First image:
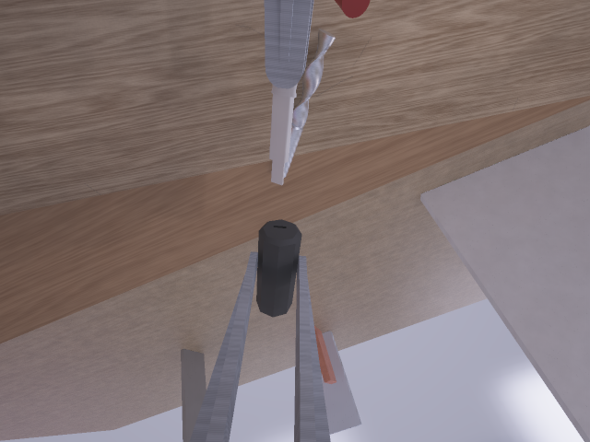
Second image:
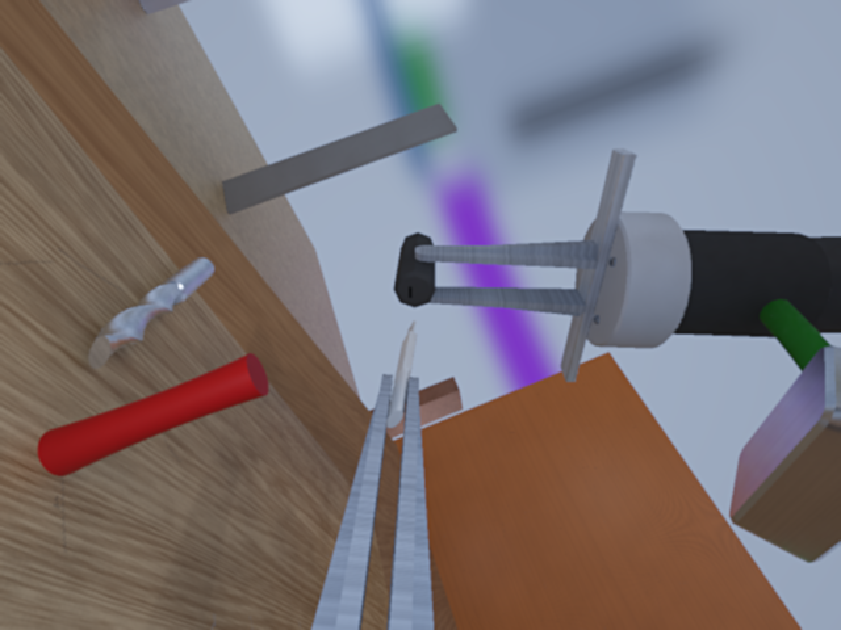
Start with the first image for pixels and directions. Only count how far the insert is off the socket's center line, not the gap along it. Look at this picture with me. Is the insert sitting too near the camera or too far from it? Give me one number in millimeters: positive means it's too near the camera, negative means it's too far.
+2.2 mm
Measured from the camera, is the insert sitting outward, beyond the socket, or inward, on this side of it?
Inward
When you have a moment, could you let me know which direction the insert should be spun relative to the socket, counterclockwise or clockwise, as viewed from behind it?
Counterclockwise
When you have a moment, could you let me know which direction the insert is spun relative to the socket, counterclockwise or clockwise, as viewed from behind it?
Clockwise
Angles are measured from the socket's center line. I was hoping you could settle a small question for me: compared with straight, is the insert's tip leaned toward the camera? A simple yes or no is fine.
Yes
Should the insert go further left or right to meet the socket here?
right
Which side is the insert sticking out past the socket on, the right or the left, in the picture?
left
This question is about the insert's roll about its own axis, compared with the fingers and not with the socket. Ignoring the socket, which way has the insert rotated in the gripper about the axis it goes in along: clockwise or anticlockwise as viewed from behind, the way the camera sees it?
clockwise
